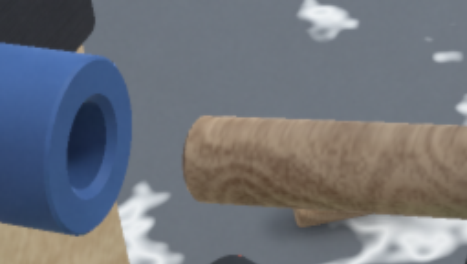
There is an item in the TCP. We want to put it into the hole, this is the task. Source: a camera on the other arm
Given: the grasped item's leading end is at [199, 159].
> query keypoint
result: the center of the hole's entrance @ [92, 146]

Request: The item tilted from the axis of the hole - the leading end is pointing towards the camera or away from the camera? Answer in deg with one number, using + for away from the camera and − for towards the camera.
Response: 4

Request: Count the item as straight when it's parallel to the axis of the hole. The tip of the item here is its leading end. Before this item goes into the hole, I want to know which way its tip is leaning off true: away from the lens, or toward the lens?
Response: Away from the lens

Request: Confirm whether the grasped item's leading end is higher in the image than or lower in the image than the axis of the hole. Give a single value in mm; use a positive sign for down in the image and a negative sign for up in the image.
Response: -0.4
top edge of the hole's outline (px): [99, 102]
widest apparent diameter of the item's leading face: 77 px
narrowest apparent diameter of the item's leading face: 34 px
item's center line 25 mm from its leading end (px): [418, 170]
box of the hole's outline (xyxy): [70, 102, 113, 191]
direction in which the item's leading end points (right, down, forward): [-0.92, -0.07, 0.38]
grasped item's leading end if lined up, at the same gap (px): [197, 162]
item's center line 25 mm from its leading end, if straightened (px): [420, 192]
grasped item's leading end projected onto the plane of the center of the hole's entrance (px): [95, 143]
